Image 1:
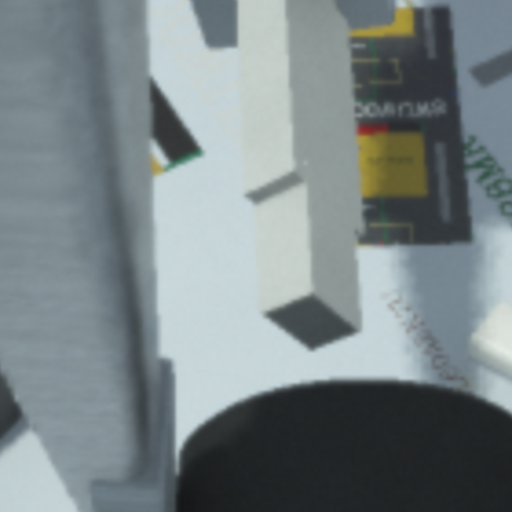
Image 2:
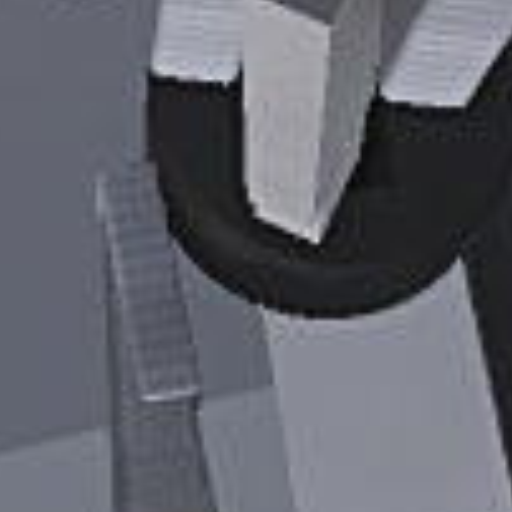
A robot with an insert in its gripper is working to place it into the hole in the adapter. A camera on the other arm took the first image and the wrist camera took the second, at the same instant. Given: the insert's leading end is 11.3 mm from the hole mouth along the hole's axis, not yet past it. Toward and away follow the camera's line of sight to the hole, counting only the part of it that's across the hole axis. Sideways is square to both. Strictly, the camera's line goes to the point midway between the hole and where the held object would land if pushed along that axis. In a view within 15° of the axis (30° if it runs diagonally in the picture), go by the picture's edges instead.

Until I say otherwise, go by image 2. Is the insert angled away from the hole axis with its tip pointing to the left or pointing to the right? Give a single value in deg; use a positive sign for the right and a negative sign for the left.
4

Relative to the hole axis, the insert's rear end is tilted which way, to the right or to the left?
left

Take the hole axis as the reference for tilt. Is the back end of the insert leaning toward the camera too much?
Yes

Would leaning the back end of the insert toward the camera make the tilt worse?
Yes

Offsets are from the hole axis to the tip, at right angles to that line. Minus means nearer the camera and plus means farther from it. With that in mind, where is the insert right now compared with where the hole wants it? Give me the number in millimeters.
-11 mm

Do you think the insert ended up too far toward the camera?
Yes

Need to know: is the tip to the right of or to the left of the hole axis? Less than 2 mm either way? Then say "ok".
left

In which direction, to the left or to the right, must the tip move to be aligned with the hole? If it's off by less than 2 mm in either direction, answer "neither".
right

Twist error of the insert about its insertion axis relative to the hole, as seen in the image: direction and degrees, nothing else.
clockwise 32°

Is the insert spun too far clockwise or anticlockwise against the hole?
clockwise
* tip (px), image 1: [311, 323]
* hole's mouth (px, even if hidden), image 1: [374, 441]
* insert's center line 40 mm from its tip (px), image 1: [296, 61]
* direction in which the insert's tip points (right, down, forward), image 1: [0.01, 0.93, -0.37]
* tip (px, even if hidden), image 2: [308, 186]
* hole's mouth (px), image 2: [354, 141]
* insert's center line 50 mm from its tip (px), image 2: [321, 27]
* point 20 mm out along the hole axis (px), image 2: [376, 84]
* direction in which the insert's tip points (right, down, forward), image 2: [0.12, 0.39, 0.91]
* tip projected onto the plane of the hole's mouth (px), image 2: [298, 214]
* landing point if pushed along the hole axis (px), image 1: [308, 407]

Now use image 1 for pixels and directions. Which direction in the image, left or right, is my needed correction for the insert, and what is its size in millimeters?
Right, 8 mm

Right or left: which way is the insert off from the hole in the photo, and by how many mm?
Left, 8 mm

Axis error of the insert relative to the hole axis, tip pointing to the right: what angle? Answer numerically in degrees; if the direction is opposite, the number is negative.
5
